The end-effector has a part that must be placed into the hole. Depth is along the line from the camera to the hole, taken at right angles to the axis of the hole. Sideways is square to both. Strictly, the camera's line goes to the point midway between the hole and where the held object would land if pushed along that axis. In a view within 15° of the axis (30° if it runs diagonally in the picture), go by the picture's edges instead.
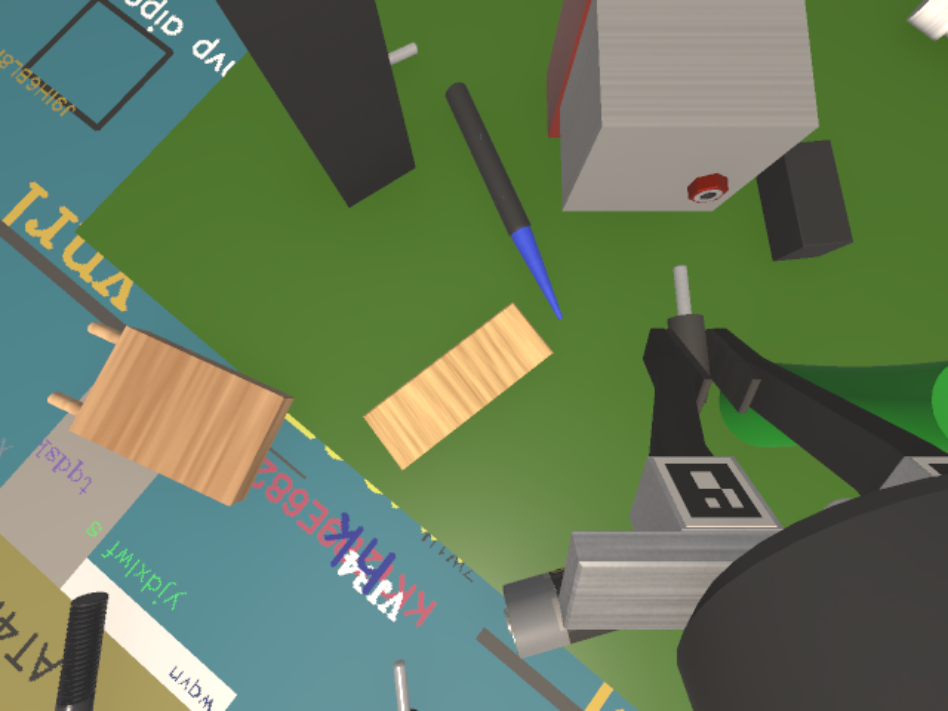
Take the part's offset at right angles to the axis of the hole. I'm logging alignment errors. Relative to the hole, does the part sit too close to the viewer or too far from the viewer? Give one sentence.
It sits too far from the viewer.
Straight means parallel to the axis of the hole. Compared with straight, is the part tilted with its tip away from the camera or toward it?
It's tilted with its tip away from the camera.
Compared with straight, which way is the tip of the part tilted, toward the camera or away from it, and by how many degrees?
Away from the camera, 4°
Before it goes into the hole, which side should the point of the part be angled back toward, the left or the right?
It should be angled back toward the right.
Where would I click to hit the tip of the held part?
[679, 266]
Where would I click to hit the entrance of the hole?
[708, 195]
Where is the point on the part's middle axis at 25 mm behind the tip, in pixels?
[687, 339]
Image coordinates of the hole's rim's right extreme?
[716, 194]
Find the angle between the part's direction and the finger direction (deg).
46°
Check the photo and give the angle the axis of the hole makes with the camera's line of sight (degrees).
66°
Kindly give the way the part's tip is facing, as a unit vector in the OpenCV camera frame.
[0.01, -0.98, 0.21]
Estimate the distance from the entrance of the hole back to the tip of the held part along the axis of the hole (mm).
18.7 mm
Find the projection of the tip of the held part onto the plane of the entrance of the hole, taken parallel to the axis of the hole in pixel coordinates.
[676, 212]
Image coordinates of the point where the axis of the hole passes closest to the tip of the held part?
[712, 254]
